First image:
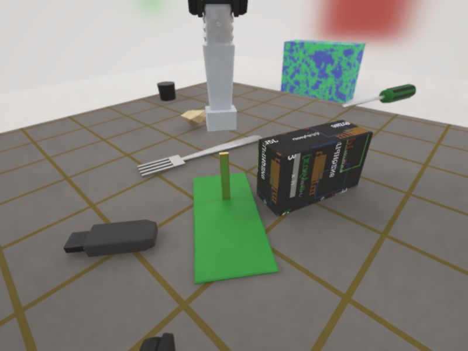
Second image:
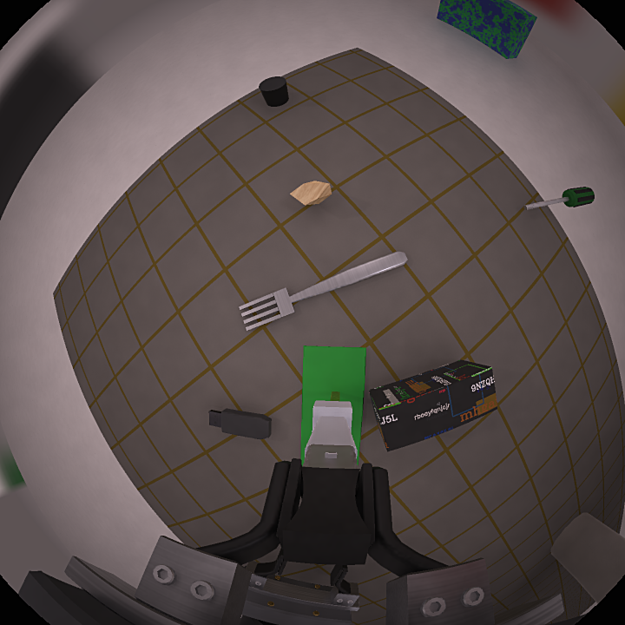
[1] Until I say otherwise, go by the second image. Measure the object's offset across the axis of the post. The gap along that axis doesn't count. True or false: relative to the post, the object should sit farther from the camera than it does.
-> True
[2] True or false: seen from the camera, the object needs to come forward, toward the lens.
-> False
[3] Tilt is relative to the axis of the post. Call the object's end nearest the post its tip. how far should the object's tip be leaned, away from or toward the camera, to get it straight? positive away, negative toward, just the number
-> -2°
